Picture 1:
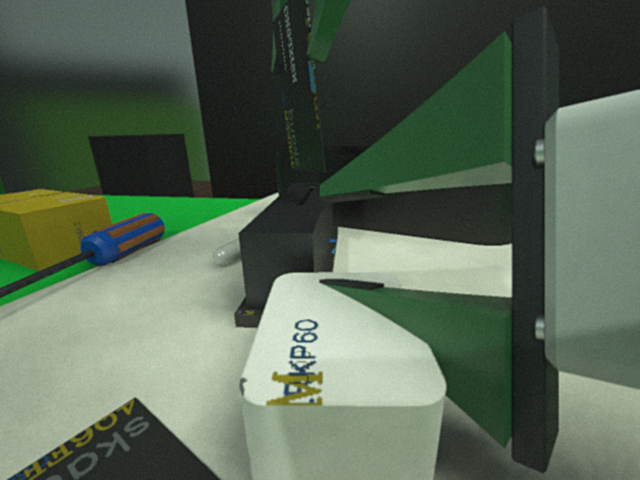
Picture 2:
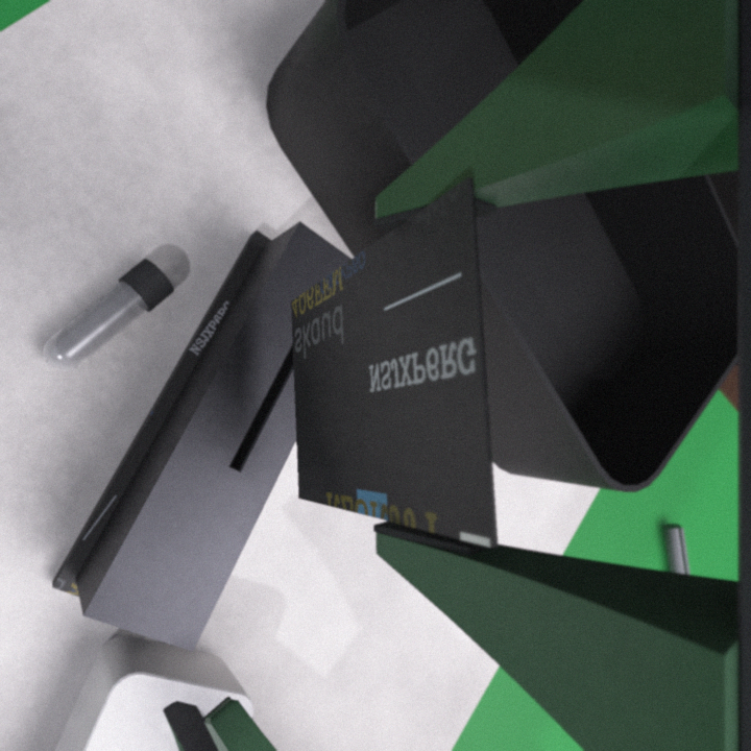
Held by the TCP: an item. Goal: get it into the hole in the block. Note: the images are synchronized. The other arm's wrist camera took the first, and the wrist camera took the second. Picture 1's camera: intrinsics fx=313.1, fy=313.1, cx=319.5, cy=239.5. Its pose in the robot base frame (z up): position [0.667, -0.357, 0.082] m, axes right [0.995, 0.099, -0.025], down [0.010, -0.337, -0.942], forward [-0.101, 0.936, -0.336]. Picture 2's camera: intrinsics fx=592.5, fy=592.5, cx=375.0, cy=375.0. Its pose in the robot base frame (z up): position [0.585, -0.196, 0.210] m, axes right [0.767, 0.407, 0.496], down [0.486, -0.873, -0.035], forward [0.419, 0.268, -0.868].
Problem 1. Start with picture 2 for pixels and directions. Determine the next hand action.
Tilt the item's back end 4° toward the bottom of the picture and 4° to the far side, pivoting on its leading end. Twist it 29° clockwise, as seen from its back end. Shift the item 5 mm toward the top of the picture and 1 mm to the far side. Then slide it straight in.
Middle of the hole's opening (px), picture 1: (306, 194)
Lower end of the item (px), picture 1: (306, 170)
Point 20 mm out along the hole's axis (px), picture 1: (305, 162)
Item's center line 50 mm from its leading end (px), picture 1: (295, 79)
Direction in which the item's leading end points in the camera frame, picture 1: [0.11, 0.95, 0.30]
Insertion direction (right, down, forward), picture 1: [0.02, 0.94, 0.34]
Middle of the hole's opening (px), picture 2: (279, 382)
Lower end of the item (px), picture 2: (296, 398)
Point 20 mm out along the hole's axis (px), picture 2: (306, 380)
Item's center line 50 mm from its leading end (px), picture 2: (375, 380)
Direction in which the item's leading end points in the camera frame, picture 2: [-0.44, 0.10, 0.89]
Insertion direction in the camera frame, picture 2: [-0.50, 0.04, 0.87]
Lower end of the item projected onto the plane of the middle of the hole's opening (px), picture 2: (275, 398)
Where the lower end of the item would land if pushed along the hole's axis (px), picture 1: (307, 196)

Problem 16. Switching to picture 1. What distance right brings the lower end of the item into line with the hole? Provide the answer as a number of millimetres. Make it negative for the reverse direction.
-1

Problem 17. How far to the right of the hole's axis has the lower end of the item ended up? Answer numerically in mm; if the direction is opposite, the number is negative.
1
